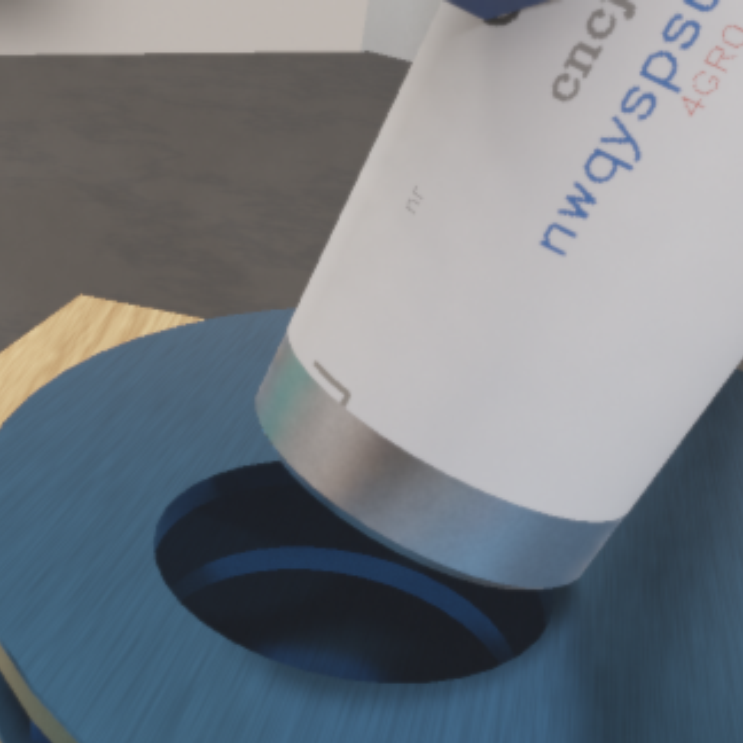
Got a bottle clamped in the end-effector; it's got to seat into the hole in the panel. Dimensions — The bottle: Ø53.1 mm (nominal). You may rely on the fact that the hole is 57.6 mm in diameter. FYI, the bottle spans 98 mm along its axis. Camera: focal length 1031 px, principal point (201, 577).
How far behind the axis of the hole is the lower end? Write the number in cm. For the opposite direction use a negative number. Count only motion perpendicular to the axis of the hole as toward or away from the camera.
0.9
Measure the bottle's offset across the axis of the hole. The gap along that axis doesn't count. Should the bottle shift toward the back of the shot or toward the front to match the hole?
Toward the front
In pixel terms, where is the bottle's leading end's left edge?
(266, 406)
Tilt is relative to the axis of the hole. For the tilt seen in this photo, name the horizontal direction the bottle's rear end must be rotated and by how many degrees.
Left, 17°
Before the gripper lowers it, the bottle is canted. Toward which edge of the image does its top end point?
Right
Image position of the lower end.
(415, 481)
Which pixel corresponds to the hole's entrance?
(351, 554)
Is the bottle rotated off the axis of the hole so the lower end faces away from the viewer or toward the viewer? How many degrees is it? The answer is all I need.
5° toward
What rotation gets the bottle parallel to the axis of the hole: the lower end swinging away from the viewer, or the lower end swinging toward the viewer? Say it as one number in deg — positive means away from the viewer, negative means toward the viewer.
5
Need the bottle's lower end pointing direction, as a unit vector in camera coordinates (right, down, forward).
[-0.38, 0.77, 0.52]
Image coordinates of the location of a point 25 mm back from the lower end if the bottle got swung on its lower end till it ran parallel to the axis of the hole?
(452, 316)
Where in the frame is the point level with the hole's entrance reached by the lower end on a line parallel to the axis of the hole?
(404, 531)
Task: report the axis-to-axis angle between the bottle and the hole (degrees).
18
